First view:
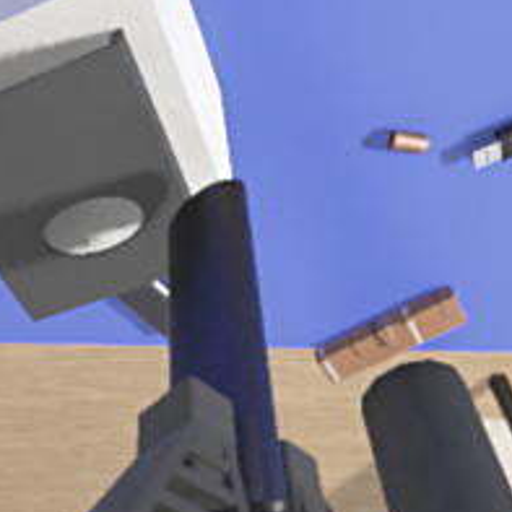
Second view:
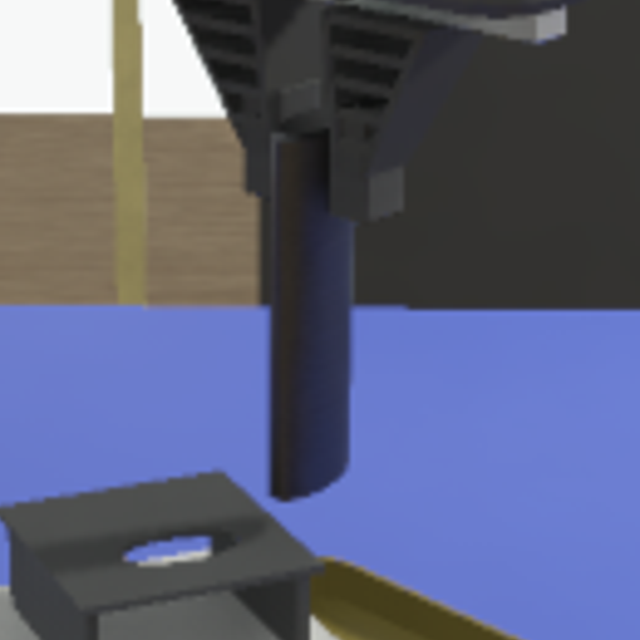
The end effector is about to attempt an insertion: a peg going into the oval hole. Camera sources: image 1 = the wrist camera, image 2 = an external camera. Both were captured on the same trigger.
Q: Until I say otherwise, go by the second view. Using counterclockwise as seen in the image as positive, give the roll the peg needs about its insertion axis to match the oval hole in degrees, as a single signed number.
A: -25
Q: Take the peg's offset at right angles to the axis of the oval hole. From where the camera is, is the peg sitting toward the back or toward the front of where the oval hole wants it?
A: back
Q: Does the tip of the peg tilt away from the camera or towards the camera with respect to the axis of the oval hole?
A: Away
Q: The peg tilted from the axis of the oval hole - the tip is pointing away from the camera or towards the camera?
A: Away
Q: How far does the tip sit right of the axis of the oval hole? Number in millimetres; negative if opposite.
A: 28.4
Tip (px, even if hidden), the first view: (205, 210)
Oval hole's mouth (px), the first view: (93, 228)
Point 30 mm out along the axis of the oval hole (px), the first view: (83, 299)
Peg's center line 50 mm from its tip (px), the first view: (216, 369)
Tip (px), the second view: (308, 482)
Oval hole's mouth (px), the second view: (180, 546)
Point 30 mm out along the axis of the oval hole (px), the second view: (179, 419)
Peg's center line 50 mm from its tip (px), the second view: (312, 278)
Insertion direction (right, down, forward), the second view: [-0.03, 0.91, 0.42]
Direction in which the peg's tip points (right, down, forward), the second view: [-0.04, 0.86, 0.52]
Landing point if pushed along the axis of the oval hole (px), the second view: (307, 524)
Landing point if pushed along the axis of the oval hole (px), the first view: (203, 189)
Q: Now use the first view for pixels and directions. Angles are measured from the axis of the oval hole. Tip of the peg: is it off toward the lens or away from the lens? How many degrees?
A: Toward the lens, 6°
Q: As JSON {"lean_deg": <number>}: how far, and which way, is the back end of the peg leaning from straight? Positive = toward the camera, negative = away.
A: {"lean_deg": -6}
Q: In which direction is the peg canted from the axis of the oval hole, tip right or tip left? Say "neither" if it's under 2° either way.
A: neither
